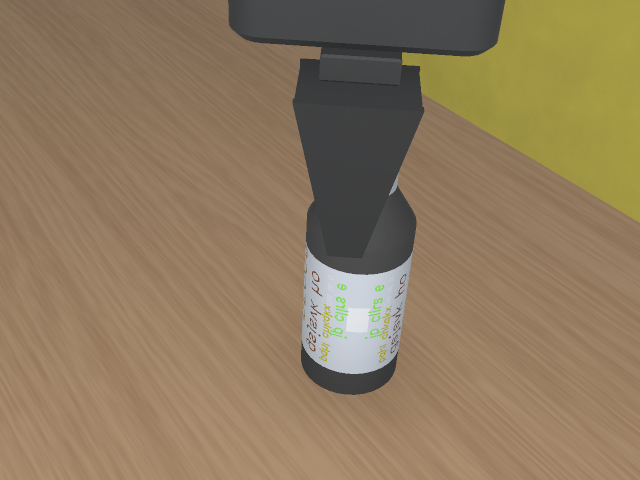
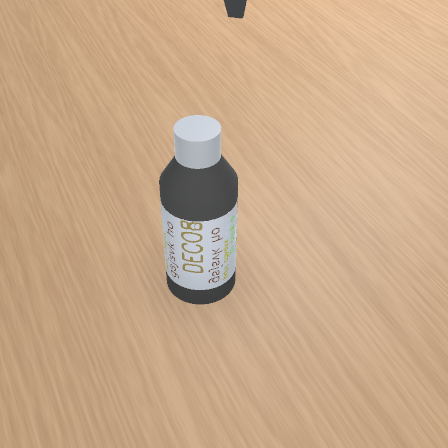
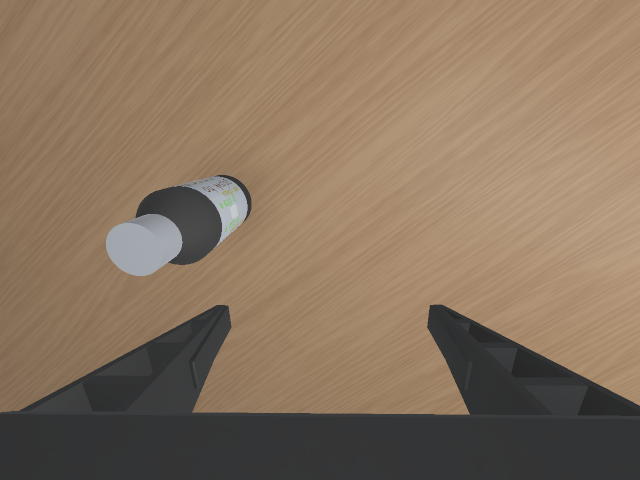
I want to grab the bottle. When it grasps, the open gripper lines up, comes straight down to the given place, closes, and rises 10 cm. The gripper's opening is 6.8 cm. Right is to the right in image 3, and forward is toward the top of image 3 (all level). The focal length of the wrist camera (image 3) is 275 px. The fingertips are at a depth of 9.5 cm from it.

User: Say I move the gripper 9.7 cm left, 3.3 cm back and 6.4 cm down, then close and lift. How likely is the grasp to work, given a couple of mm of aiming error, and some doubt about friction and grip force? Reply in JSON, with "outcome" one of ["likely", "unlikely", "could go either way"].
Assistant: {"outcome": "unlikely"}

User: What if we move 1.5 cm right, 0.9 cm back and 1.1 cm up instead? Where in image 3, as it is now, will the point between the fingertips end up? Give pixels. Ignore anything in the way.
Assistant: (374, 362)

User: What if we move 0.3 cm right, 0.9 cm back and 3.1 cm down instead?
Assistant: (333, 294)

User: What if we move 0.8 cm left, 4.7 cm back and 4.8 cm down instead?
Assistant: (313, 339)

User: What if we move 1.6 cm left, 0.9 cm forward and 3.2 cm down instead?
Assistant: (291, 257)
